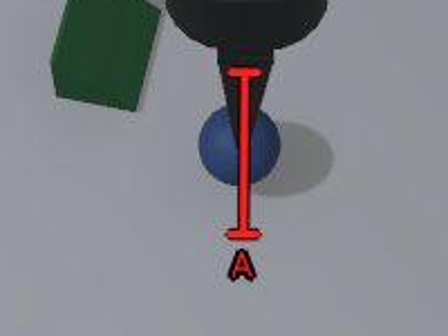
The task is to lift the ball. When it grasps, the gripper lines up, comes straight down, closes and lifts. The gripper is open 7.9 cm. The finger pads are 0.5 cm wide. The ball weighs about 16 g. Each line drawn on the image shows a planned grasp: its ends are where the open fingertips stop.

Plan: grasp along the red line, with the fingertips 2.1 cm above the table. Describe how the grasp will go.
It's held firmly, and lifts cleanly.
